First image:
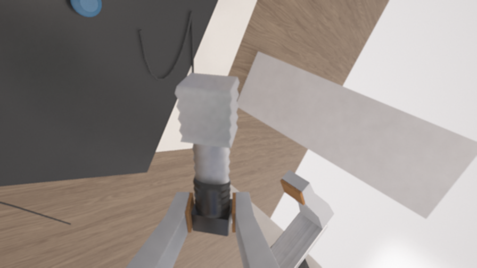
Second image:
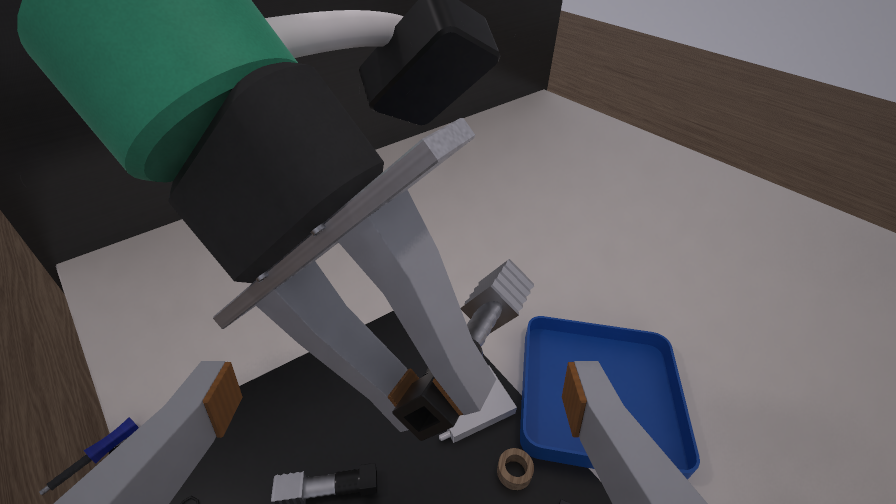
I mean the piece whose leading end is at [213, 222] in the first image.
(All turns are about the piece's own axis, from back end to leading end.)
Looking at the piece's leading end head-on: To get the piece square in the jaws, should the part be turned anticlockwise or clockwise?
Clockwise
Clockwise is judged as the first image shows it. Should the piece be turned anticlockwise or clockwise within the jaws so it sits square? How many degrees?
Anticlockwise, 9°
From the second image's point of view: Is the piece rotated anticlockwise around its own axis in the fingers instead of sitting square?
Yes
